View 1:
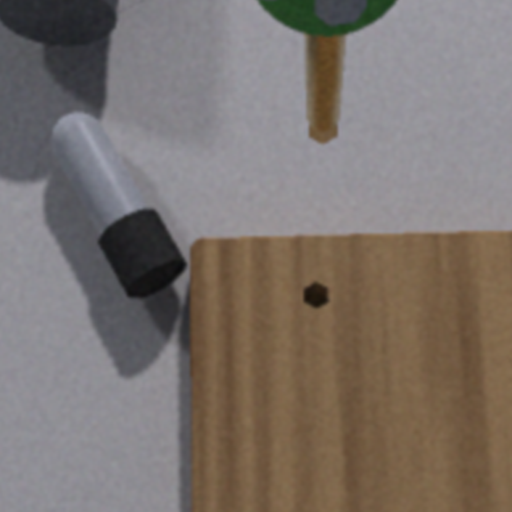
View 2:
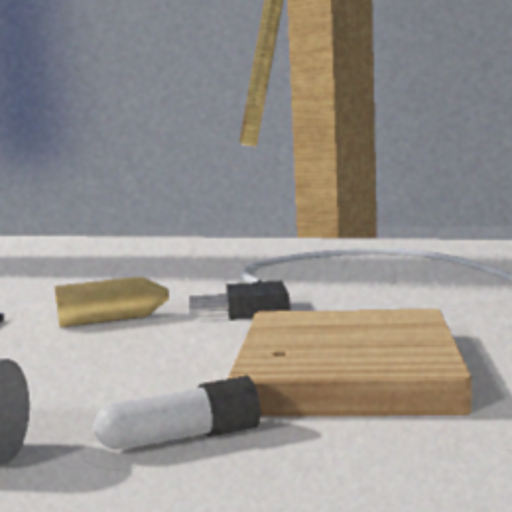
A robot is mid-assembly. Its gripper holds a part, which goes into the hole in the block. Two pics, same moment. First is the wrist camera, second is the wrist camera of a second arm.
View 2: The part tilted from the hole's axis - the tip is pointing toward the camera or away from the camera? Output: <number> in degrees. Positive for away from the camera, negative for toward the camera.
3
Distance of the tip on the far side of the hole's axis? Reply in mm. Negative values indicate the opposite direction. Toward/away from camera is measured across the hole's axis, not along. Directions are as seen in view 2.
0.5
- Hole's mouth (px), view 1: [316, 295]
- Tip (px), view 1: [322, 129]
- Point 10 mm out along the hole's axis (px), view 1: [317, 276]
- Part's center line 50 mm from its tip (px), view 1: [325, 39]
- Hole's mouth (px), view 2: [280, 353]
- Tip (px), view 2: [247, 144]
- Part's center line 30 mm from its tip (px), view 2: [269, 26]
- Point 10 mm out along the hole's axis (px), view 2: [278, 319]
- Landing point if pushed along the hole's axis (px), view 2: [259, 354]
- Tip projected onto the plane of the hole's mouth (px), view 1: [314, 265]
